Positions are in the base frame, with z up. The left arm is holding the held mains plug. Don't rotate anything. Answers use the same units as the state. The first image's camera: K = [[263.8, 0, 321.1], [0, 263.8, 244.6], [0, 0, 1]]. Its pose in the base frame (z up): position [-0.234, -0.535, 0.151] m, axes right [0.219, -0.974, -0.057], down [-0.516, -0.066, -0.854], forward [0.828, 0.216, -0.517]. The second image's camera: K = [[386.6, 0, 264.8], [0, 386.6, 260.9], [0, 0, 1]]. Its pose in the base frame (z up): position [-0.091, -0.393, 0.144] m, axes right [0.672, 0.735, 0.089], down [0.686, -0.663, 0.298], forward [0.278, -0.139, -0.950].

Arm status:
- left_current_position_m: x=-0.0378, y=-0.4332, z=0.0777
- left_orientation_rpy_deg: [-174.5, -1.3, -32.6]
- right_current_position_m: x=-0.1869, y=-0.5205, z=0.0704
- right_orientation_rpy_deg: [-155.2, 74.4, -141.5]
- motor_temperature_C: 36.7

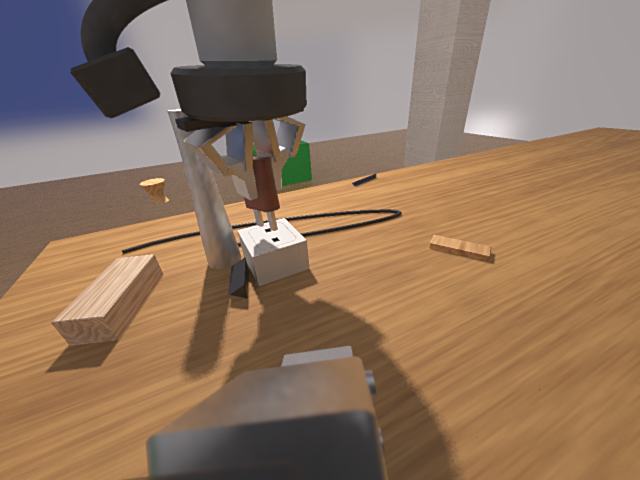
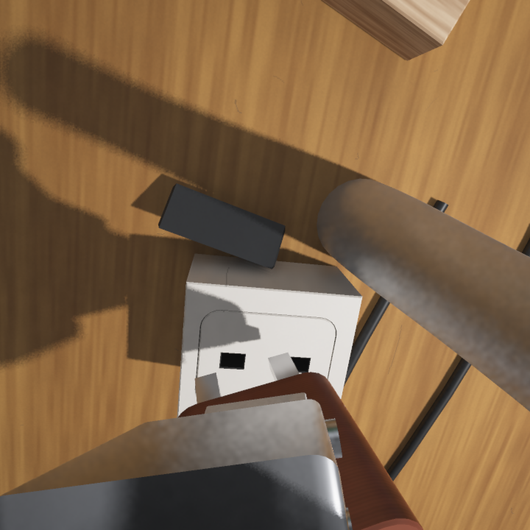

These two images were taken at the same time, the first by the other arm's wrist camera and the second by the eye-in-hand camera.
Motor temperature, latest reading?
36.7 C
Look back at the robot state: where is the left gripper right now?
x=-0.0378, y=-0.4332, z=0.0777
